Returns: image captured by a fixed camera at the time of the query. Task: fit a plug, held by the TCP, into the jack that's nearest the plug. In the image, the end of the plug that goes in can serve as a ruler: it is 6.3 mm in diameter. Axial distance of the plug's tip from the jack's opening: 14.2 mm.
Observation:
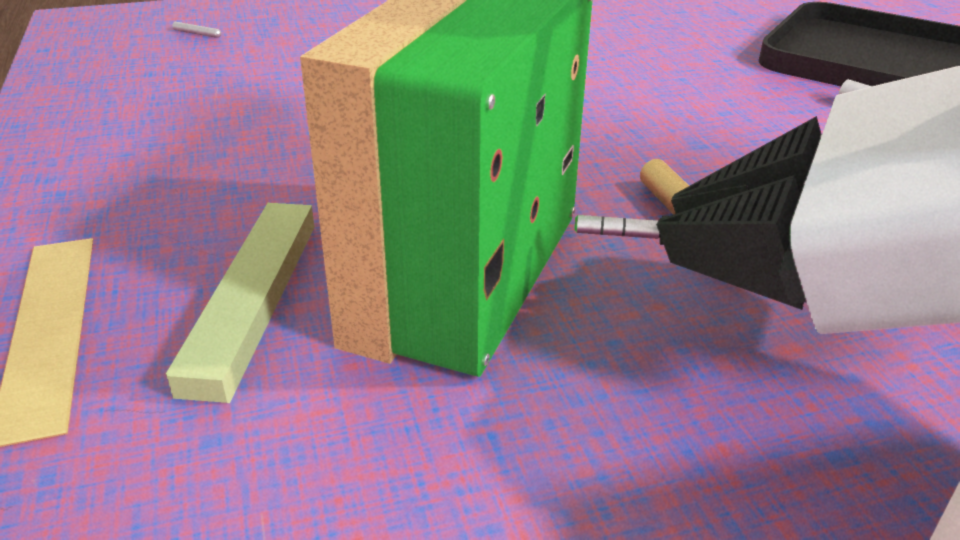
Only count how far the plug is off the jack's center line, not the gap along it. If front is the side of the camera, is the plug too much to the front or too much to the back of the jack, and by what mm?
Too much to the back, 4.1 mm.

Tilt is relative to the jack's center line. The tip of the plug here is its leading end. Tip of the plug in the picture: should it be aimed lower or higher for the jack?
higher

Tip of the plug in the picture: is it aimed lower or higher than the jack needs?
lower

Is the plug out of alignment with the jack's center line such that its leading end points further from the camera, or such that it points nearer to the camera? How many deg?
nearer, 12 degrees

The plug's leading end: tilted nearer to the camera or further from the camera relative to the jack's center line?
nearer

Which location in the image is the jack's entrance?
[534, 209]

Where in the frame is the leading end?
[574, 223]

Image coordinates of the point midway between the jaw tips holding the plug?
[672, 227]

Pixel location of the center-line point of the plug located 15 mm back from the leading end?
[617, 226]

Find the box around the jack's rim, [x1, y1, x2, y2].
[531, 200, 537, 219]

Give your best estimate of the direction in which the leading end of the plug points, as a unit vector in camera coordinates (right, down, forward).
[-0.99, -0.08, 0.10]

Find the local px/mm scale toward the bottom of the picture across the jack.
2.9

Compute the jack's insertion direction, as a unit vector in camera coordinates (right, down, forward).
[-0.93, -0.22, 0.29]

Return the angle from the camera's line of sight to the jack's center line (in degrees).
76 degrees

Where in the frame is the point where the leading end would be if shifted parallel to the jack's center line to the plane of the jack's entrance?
[536, 215]
